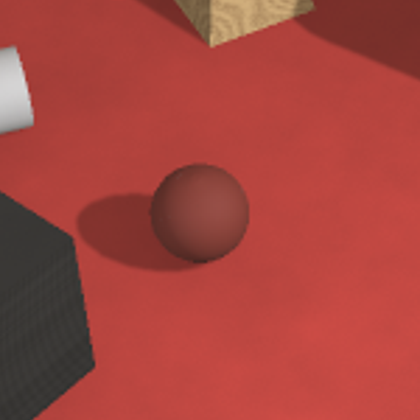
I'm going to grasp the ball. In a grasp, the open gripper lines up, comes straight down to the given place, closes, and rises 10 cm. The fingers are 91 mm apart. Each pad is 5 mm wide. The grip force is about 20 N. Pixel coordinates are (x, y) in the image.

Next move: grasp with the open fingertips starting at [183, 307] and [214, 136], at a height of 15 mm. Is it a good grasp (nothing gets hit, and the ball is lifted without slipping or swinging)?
Yes.
